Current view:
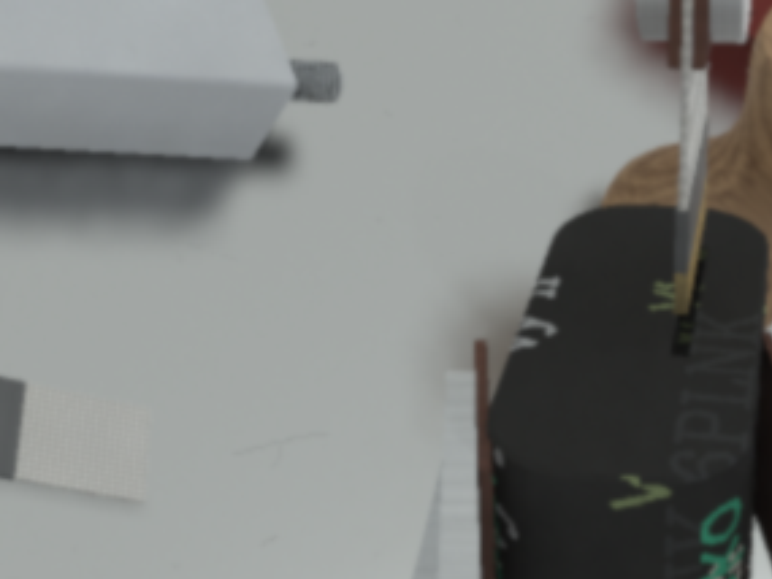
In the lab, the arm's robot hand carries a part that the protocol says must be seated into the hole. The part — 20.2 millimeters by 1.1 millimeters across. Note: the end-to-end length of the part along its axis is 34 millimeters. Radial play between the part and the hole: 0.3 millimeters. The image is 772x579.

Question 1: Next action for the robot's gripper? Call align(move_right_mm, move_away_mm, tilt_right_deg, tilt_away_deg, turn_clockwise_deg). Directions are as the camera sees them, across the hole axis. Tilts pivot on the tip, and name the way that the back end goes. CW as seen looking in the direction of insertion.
align(0.0, 0.0, 0, 0, 0)
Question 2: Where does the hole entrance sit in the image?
(689, 296)
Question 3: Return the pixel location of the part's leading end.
(690, 259)
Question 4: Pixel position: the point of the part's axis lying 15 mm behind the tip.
(694, 108)
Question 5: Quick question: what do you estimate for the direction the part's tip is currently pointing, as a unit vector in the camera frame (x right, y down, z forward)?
[0.07, 0.87, 0.49]
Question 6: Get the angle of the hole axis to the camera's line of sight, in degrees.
60.1 deg
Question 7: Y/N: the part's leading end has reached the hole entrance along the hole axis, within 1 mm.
no
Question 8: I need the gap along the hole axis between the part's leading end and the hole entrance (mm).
4 mm
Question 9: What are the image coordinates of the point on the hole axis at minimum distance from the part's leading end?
(690, 259)
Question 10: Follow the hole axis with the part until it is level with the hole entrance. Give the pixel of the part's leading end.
(689, 296)
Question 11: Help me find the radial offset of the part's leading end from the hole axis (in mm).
0 mm
